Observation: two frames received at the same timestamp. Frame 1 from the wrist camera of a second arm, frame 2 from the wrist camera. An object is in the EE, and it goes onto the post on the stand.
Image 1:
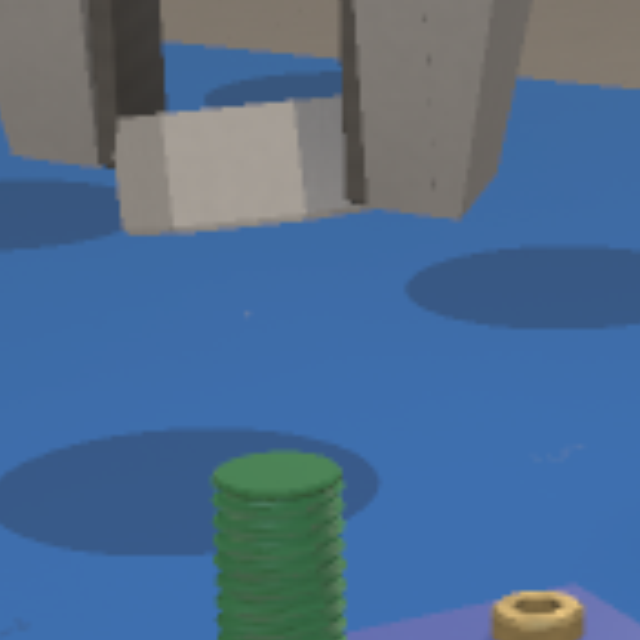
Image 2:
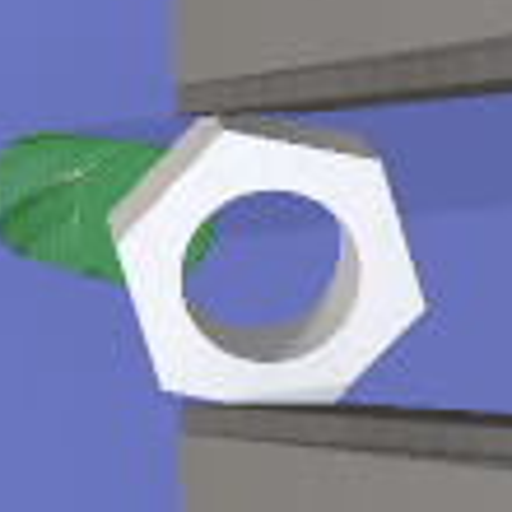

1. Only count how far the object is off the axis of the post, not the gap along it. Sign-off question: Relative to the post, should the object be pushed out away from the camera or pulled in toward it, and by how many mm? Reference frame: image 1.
Out away from the camera, 0.8 mm
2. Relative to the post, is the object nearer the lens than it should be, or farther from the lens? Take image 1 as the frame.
Nearer
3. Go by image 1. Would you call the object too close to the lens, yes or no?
Yes
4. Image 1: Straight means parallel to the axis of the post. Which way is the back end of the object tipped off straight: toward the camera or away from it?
The back end is tipped away from the camera.
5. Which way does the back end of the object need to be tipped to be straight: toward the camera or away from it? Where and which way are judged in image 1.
The back end needs to be tipped toward the camera.
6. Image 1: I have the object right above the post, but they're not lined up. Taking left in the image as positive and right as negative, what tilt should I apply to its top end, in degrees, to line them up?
-4°
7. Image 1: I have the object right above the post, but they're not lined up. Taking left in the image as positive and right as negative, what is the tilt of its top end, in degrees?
4°
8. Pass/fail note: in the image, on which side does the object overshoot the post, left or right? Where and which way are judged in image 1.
Left
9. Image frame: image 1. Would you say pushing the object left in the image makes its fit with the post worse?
Yes
